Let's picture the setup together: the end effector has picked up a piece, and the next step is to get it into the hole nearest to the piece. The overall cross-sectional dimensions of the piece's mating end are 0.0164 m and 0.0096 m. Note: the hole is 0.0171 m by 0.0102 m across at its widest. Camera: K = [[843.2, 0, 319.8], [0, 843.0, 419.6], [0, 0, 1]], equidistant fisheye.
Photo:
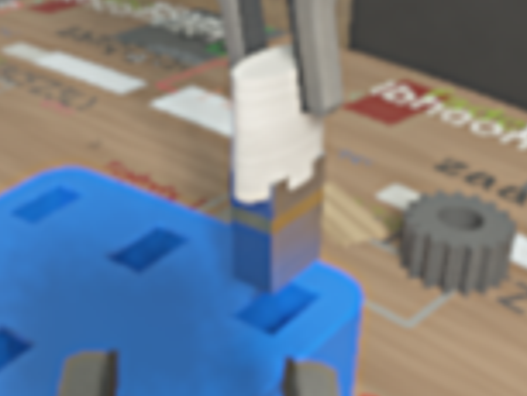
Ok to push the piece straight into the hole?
Yes. It's lined up and straight, so slide it straight in.

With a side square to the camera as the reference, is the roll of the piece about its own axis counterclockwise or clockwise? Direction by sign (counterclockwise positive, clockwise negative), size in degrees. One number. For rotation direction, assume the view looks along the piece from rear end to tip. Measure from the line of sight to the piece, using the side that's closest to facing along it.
-36

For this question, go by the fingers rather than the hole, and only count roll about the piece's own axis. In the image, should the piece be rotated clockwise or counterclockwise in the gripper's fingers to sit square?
clockwise
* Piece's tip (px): (277, 268)
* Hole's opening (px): (277, 303)
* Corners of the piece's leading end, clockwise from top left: (234, 278), (282, 244), (318, 259), (272, 295)
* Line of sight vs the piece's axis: 56 deg
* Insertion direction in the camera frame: [-0.05, 0.71, 0.70]
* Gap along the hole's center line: 8.8 mm
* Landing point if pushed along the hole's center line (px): (276, 303)
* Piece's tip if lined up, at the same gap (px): (278, 268)
